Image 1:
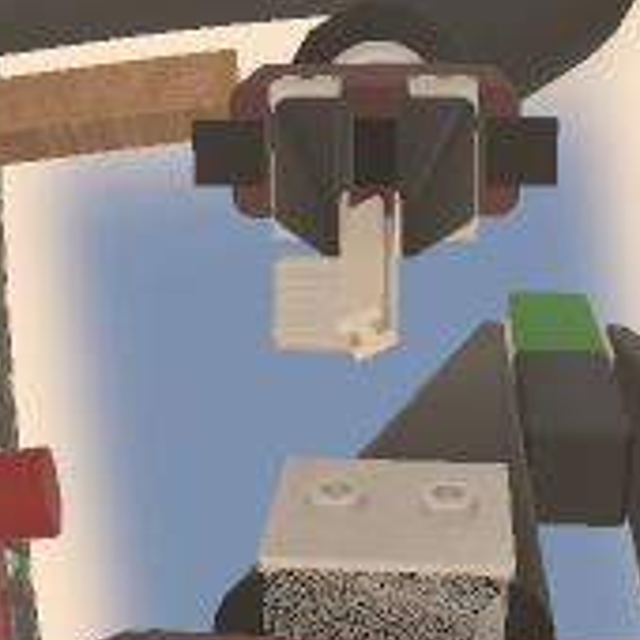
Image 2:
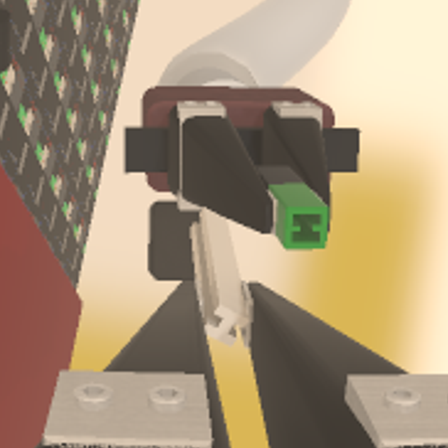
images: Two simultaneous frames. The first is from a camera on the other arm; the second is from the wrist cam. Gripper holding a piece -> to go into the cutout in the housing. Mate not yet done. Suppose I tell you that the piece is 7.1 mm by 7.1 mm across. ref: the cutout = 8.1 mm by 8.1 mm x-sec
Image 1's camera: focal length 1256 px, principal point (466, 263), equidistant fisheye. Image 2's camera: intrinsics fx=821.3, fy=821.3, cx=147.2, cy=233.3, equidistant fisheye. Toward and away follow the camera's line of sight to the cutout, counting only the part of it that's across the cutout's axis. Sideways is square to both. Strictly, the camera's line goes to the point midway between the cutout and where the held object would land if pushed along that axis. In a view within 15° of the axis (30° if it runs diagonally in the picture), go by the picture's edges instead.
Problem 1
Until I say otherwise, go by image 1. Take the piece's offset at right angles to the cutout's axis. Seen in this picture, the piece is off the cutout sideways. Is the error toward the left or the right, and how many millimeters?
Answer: Toward the left, 27.4 mm
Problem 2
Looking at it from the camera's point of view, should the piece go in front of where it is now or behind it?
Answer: front
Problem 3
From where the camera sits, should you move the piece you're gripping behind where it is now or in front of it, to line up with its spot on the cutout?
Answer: In front
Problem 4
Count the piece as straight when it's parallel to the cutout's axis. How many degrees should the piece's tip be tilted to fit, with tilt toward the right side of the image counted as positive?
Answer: -3°
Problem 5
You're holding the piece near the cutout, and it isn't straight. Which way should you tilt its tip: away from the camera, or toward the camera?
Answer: toward
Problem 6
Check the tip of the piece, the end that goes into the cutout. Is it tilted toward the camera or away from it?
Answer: Away from it
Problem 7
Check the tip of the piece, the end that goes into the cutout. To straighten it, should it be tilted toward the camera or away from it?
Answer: Toward the camera
